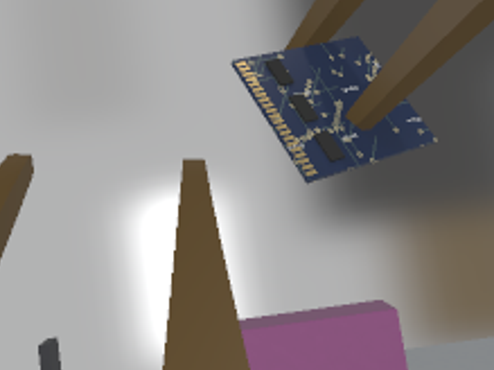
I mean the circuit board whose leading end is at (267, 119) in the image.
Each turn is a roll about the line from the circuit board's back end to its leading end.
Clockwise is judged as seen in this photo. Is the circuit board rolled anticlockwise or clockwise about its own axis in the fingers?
Clockwise
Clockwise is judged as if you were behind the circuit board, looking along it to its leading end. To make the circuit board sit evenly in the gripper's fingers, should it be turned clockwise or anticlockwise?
Clockwise
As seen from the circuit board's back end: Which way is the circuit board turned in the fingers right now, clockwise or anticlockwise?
Anticlockwise
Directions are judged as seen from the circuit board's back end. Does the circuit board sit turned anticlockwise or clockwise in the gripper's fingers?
Anticlockwise
